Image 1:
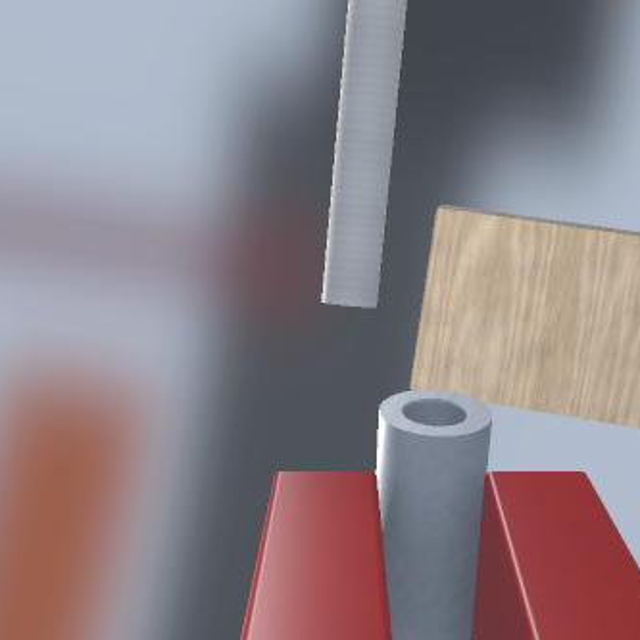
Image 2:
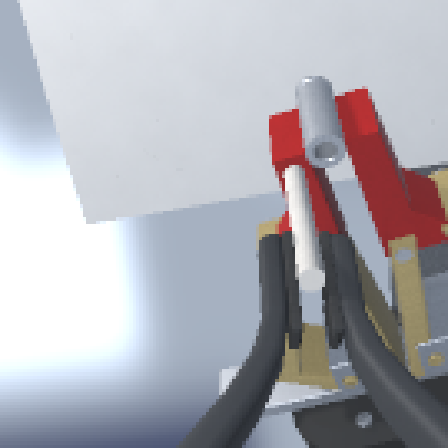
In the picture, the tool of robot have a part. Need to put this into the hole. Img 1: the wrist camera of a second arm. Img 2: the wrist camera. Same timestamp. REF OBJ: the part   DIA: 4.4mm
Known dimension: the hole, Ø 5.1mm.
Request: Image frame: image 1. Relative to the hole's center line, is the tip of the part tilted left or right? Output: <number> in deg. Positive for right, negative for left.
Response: -2.9
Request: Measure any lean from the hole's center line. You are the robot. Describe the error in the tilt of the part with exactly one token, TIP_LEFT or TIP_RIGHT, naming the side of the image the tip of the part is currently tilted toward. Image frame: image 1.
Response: TIP_LEFT
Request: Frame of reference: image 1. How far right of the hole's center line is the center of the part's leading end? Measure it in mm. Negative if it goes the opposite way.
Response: -7
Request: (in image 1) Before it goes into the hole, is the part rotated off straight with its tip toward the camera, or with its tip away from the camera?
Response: It's rotated with its tip toward the camera.
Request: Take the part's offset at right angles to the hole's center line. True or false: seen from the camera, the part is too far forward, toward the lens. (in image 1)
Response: False
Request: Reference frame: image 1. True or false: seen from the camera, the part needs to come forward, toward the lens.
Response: True
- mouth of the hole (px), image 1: (435, 411)
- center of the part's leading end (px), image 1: (349, 304)
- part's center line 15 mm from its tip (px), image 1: (367, 107)
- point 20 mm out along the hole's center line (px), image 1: (453, 160)
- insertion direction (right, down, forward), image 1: [-0.02, 0.89, 0.45]
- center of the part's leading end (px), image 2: (294, 174)
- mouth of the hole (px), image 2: (325, 151)
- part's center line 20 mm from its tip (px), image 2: (301, 214)
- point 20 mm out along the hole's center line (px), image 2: (337, 210)
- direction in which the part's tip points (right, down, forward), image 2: [0.03, -0.42, 0.91]
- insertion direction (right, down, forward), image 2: [0.00, -0.66, 0.76]
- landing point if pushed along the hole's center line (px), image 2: (291, 152)
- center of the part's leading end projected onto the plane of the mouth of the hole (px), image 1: (346, 397)
